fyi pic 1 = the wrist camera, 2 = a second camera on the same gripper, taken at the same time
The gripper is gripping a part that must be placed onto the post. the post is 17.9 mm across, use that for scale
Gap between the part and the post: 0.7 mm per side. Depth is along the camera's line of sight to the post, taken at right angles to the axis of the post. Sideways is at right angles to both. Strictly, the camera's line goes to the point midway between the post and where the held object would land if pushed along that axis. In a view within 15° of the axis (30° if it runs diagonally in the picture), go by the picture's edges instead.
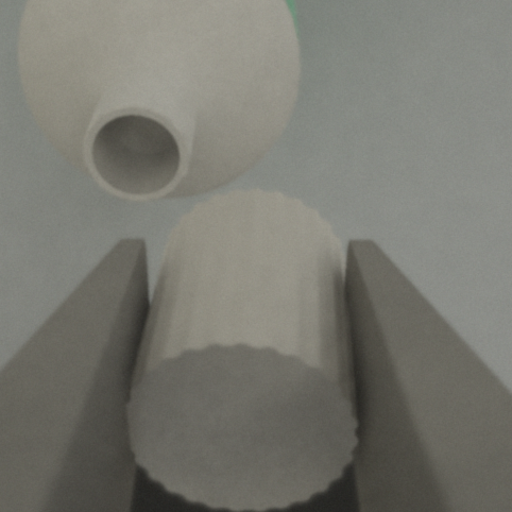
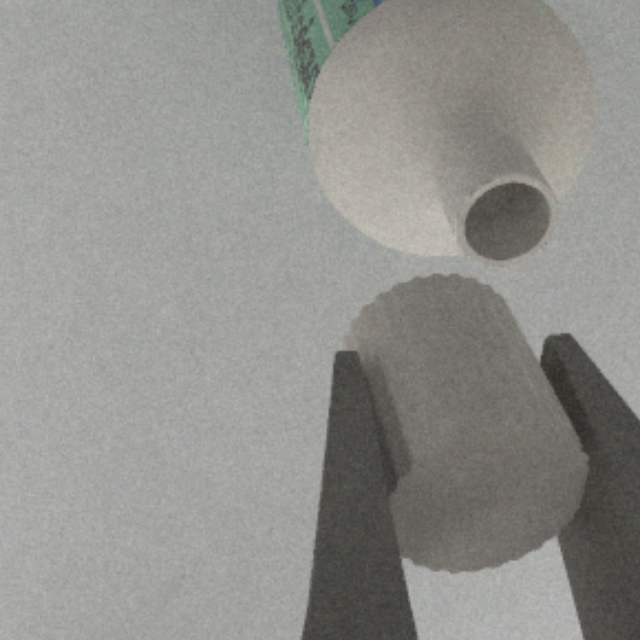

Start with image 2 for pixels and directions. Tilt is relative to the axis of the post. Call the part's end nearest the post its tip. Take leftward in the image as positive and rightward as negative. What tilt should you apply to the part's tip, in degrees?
-2.2°

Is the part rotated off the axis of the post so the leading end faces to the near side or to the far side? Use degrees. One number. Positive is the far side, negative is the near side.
-1.2
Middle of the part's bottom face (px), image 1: (253, 268)
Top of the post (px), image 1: (136, 156)
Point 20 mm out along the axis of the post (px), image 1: (119, 217)
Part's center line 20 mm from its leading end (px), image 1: (244, 368)
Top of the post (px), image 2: (507, 222)
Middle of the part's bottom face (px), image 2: (428, 348)
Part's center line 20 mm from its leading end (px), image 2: (466, 444)
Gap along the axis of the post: 32.5 mm
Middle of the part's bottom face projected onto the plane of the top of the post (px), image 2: (389, 228)
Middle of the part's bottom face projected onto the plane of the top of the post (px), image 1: (254, 158)

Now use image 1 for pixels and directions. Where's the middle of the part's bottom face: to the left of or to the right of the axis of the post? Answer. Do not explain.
Right
